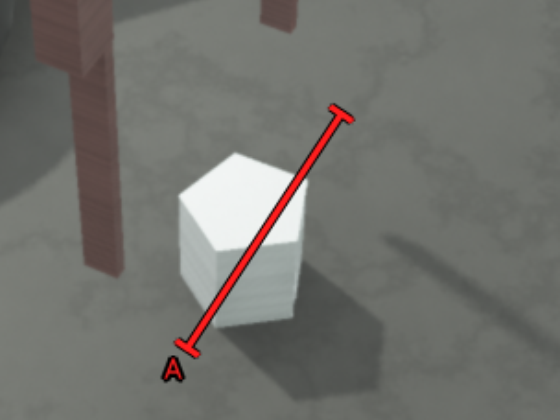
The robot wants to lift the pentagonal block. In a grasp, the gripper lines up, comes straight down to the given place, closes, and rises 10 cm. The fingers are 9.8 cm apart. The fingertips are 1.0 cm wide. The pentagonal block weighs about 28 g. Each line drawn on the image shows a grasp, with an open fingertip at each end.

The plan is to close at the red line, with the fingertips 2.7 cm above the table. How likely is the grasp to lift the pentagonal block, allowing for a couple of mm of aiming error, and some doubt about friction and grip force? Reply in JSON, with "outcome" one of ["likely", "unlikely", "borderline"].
{"outcome": "likely"}
